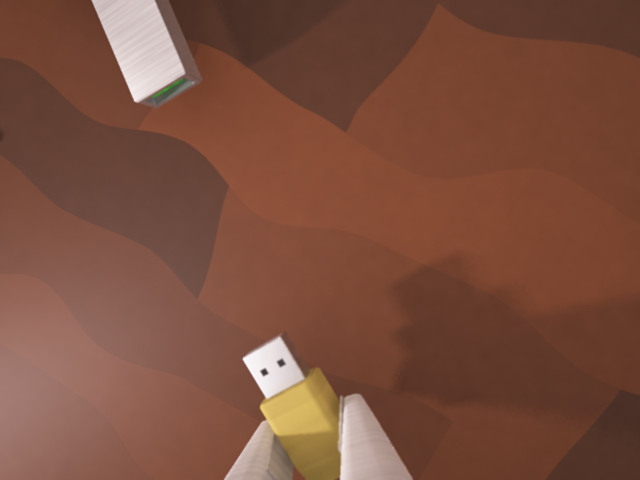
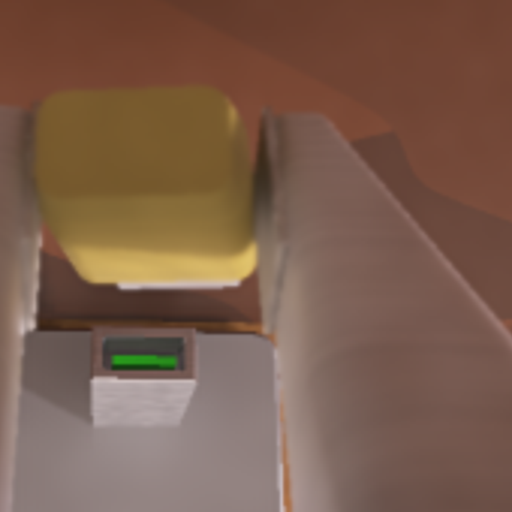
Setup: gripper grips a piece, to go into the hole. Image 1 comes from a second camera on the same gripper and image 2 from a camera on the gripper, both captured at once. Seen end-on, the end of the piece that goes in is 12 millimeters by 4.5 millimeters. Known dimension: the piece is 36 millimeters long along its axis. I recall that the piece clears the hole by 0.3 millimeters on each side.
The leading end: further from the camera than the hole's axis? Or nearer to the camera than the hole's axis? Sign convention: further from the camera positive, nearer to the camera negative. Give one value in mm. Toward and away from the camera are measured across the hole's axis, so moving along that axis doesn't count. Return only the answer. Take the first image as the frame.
-3.1

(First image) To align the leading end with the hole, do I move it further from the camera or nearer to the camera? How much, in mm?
3.1 mm further

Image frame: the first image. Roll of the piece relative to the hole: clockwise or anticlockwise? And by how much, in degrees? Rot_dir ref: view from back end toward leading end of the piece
0 degrees

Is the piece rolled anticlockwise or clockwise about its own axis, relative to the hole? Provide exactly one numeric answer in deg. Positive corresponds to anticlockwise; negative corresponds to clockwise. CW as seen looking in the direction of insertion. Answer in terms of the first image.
0

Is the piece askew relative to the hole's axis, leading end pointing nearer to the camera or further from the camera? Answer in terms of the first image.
further

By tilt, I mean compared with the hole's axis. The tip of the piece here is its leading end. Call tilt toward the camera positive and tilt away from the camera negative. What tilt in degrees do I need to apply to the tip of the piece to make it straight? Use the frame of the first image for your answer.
+4°

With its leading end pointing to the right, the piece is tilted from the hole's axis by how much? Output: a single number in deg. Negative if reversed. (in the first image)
-8

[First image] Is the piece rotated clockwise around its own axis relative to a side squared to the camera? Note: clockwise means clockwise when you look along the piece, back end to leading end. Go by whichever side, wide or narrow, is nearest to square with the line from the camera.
no
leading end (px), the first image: (264, 344)
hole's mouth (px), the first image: (169, 92)
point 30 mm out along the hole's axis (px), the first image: (215, 198)
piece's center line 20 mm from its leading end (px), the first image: (305, 413)
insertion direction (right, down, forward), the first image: [-0.39, -0.92, 0.00]
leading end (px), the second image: (178, 265)
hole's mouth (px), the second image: (144, 353)
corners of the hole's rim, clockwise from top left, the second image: (103, 335), (185, 337), (185, 371), (102, 369)
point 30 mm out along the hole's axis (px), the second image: (151, 310)
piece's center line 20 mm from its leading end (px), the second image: (156, 205)
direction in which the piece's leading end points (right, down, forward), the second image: [0.14, 0.41, 0.90]
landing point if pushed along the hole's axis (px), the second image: (152, 381)
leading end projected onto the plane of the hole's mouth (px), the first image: (156, 90)

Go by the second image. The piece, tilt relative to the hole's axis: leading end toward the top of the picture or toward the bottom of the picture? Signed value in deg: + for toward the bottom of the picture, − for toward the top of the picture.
0
